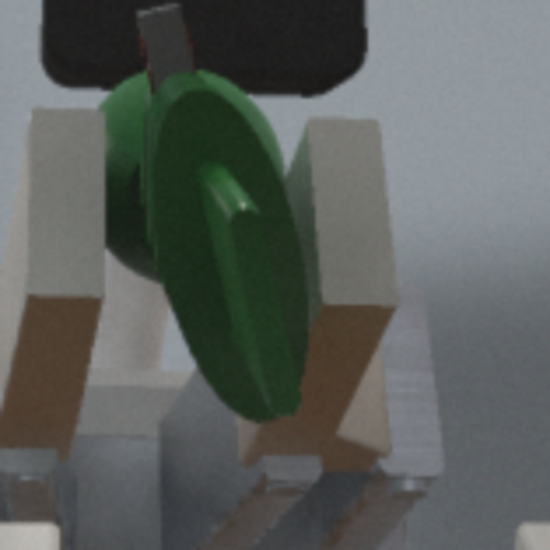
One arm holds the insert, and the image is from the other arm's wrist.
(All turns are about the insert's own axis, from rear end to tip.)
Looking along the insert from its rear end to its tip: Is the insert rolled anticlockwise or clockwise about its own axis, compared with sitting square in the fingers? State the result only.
clockwise
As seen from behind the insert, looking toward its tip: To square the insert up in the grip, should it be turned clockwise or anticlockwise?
anticlockwise
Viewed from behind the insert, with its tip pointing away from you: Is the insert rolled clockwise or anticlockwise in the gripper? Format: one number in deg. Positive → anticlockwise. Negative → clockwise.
-15.2
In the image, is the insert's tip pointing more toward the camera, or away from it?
toward
